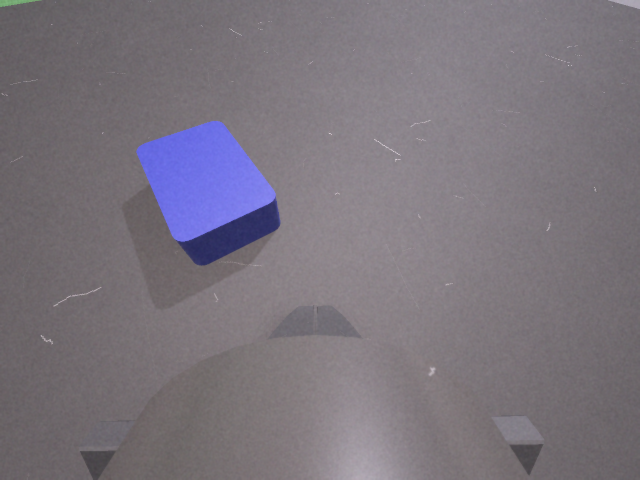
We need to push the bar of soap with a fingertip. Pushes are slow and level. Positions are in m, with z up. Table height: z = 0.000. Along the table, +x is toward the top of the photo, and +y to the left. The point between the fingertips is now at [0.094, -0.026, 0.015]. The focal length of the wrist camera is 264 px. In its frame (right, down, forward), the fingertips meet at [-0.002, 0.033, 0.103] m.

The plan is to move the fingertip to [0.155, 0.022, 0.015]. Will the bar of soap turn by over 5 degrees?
No

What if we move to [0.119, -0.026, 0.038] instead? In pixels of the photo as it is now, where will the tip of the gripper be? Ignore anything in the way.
[315, 238]

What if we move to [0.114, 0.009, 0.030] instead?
[225, 260]
